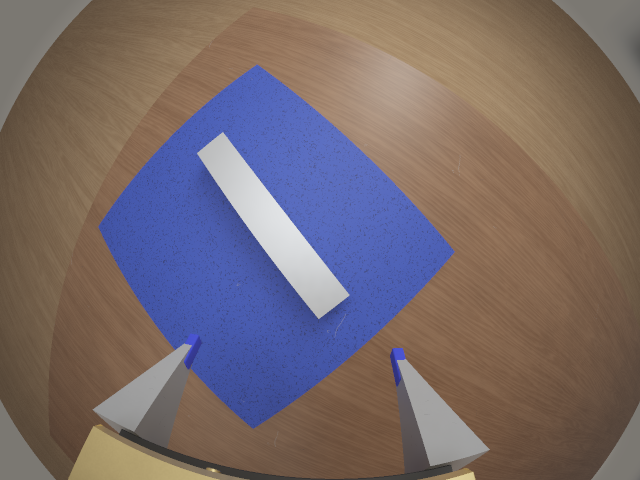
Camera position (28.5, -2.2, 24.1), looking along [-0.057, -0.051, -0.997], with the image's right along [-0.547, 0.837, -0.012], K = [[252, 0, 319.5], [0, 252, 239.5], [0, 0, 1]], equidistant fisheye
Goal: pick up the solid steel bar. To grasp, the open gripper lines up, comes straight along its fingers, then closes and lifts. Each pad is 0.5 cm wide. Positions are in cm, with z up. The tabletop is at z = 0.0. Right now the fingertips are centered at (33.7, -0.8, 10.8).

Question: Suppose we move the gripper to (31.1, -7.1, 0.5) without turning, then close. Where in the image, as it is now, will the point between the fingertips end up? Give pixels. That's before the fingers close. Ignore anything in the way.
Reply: (264, 253)

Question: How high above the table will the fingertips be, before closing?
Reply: 0.5 cm

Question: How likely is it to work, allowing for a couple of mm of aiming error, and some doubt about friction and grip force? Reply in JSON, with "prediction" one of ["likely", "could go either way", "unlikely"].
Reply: {"prediction": "unlikely"}

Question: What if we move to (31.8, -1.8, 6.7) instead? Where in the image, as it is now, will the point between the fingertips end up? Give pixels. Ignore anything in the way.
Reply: (302, 301)

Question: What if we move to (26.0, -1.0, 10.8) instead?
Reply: (367, 232)

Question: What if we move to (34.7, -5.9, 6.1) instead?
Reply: (236, 299)

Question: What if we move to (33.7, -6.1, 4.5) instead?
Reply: (247, 285)
